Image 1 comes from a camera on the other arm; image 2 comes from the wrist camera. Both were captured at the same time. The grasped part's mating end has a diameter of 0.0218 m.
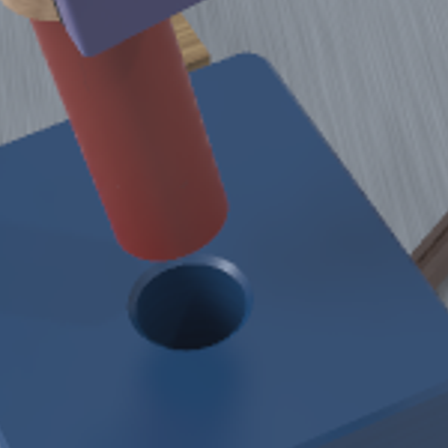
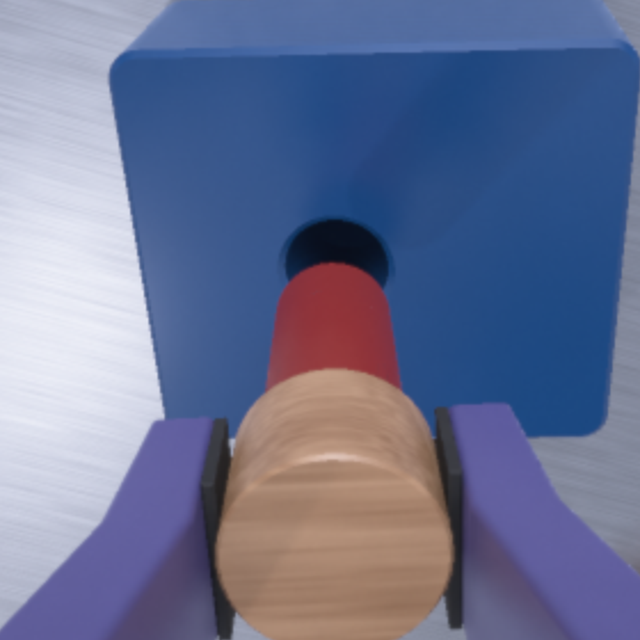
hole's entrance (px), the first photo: [190, 301]
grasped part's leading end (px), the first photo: [171, 216]
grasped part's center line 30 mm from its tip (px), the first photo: [127, 93]
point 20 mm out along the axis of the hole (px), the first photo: [180, 231]
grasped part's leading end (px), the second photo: [333, 318]
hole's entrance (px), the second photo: [336, 270]
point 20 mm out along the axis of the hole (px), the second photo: [328, 315]
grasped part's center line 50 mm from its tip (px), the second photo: [334, 435]
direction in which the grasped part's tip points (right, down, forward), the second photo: [-0.04, -0.41, 0.91]
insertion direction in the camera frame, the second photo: [0.04, -0.53, 0.85]
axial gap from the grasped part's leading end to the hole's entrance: 23.4 mm
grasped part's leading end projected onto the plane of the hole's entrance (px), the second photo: [341, 266]
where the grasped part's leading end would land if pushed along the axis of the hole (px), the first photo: [182, 299]

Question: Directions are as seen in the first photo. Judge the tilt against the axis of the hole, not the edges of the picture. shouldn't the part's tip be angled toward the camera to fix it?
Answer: no

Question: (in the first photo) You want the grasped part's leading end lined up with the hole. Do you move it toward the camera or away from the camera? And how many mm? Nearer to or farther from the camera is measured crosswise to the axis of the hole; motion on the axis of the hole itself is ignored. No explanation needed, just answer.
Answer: toward, 0.8 mm
